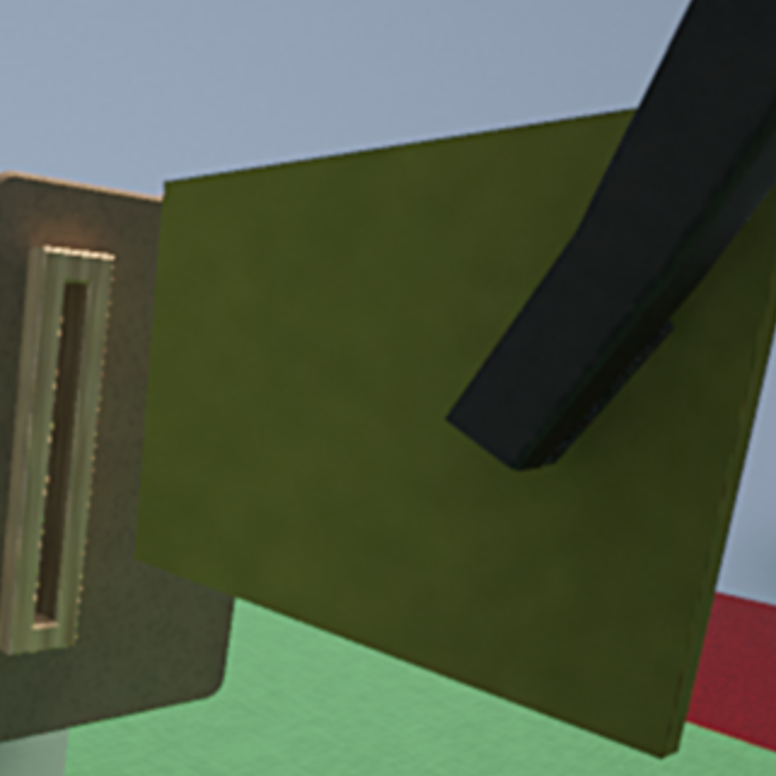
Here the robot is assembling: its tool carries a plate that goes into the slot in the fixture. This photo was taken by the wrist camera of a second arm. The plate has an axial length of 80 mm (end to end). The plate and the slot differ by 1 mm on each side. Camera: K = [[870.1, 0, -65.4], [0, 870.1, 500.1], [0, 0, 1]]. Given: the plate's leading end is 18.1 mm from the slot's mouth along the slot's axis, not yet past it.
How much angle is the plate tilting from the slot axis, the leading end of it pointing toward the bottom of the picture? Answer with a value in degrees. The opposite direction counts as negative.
0
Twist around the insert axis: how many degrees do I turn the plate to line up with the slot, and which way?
3°, clockwise
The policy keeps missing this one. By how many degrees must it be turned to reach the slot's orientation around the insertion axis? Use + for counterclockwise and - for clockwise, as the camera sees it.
-3°
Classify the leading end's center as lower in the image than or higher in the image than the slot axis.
Higher
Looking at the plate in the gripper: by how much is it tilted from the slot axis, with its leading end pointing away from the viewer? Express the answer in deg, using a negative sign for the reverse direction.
0
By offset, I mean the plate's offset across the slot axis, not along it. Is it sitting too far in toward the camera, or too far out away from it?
Too far out away from it
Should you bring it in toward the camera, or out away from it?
In toward the camera
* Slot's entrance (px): (61, 460)
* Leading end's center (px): (155, 378)
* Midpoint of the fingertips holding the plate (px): (524, 439)
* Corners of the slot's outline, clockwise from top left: (66, 281), (89, 283), (57, 623), (35, 626)
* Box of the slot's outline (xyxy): [35, 281, 89, 626]
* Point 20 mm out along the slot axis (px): (132, 479)
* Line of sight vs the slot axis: 39 deg
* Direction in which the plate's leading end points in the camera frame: [-0.49, -0.20, 0.85]
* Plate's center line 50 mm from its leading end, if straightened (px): (438, 411)
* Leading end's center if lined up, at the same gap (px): (125, 477)
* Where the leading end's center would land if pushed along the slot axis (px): (88, 370)
